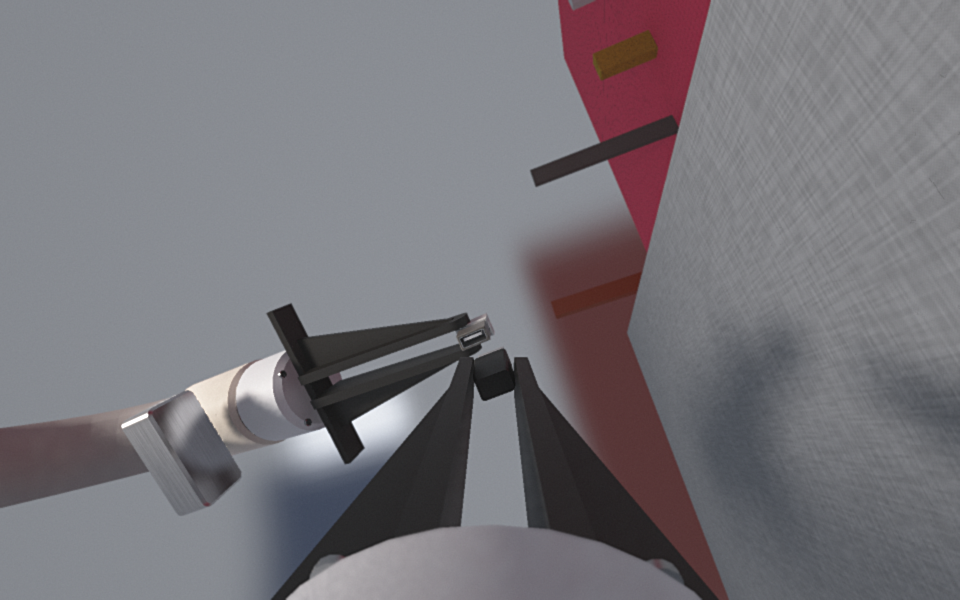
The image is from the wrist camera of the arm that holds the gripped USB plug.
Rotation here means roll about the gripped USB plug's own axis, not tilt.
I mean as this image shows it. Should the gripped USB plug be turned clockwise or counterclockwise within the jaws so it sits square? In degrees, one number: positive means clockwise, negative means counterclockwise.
21.1

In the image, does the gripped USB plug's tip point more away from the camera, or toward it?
away

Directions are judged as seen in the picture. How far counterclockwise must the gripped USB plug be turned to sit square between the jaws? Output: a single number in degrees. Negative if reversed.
-21.1

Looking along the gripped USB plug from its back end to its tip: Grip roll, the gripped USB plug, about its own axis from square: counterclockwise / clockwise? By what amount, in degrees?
counterclockwise, 21.1°

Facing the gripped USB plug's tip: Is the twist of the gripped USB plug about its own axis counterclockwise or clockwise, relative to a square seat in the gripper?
clockwise
